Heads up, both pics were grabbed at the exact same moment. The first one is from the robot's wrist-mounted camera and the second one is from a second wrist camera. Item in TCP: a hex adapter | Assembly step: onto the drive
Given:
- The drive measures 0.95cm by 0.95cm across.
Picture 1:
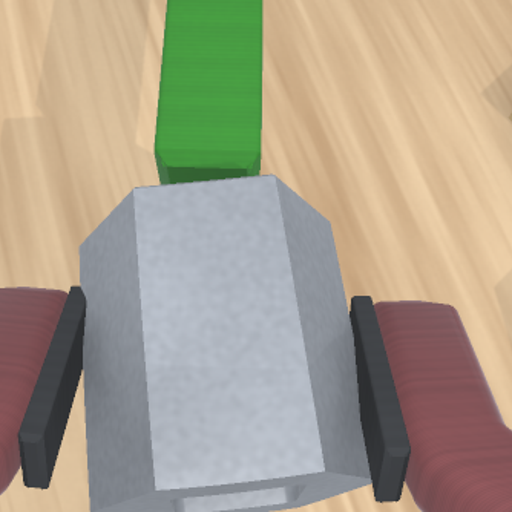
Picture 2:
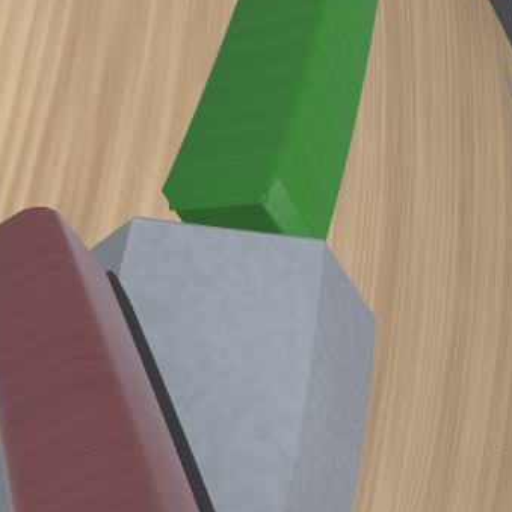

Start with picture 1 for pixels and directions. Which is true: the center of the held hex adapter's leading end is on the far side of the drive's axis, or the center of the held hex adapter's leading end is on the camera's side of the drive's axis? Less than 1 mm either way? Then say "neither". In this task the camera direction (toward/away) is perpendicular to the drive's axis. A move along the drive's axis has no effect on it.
neither
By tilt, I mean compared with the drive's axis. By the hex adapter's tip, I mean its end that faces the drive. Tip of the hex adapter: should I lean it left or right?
Right.
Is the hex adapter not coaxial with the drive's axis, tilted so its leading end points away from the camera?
Yes
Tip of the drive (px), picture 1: [207, 183]
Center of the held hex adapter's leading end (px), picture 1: [205, 233]
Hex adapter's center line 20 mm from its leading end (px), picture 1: [231, 451]
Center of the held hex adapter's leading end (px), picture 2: [215, 297]
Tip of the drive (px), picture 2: [237, 238]
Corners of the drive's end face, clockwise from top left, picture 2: [166, 207], [265, 198], [305, 269], [212, 272]
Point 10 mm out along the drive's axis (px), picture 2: [187, 362]
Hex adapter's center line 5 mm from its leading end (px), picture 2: [201, 366]
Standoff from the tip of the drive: 4.9 mm
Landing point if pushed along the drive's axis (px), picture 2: [237, 238]
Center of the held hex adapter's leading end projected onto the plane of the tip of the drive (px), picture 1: [207, 182]
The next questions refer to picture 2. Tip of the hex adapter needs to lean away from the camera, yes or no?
Yes
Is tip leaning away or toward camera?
toward
